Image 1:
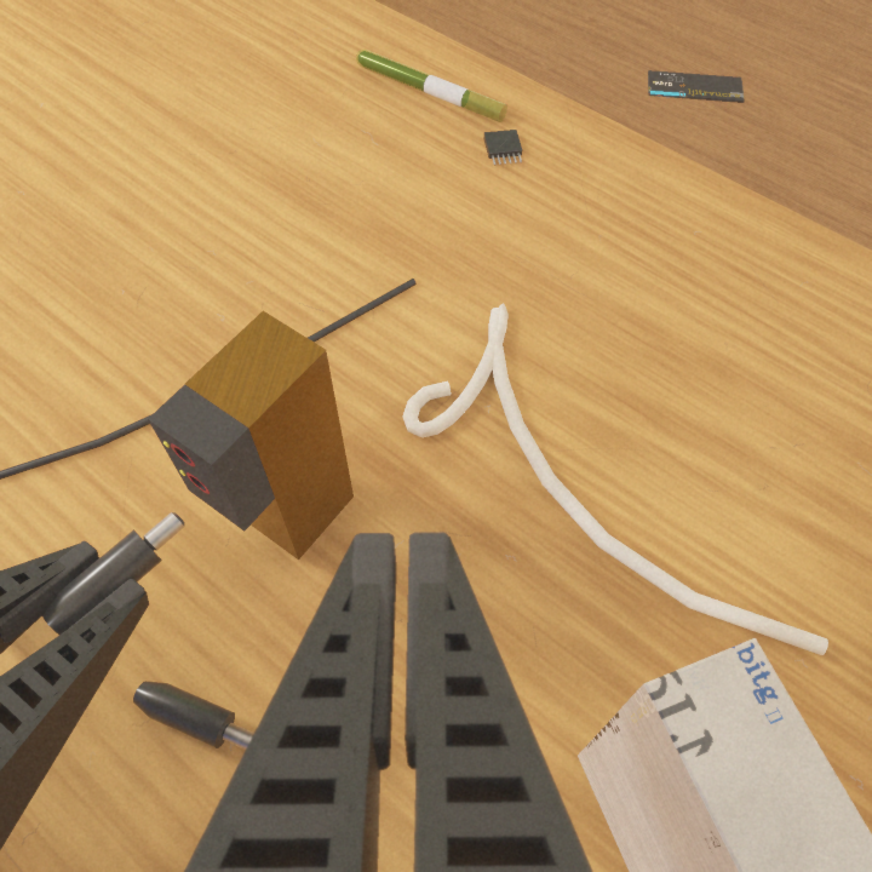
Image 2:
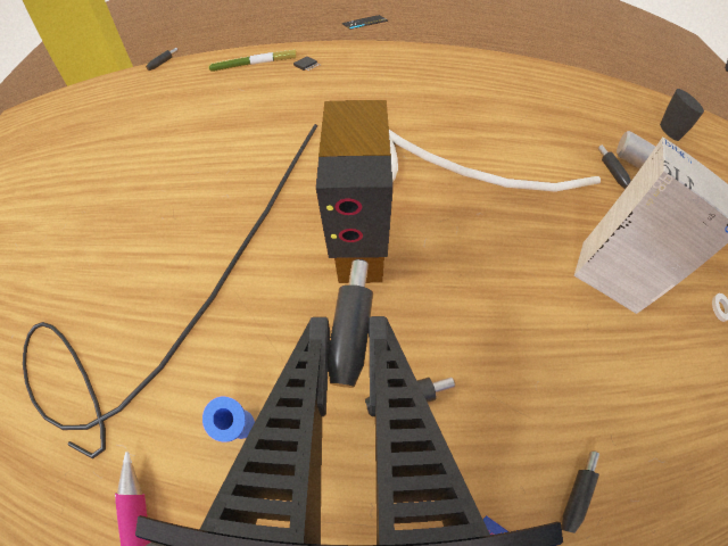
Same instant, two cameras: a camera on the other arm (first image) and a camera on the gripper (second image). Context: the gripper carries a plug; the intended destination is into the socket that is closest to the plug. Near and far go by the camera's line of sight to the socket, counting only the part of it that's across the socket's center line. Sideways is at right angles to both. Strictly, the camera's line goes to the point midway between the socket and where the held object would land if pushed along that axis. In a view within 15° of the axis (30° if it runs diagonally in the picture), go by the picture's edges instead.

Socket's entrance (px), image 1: (198, 483)
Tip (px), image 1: (180, 517)
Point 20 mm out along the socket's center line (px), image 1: (145, 536)
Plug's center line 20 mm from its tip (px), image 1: (120, 568)
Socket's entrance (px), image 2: (350, 235)
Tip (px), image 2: (360, 261)
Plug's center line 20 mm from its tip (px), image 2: (352, 318)
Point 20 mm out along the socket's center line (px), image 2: (350, 287)
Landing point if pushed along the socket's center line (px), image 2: (360, 235)
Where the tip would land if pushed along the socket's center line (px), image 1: (207, 490)

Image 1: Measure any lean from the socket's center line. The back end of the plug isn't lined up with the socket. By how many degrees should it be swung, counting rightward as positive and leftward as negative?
+5.4°

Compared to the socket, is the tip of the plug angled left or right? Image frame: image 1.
Right.

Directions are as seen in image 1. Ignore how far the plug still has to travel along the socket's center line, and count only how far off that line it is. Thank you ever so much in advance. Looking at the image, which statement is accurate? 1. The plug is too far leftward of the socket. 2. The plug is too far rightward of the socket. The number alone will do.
2

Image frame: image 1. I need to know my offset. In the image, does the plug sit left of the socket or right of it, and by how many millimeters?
Right of it, 3.1 mm

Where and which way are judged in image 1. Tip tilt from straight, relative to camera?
6.6° toward the camera.

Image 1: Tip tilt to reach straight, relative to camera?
6.6° away from the camera.

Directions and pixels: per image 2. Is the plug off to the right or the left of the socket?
It's off to the right.
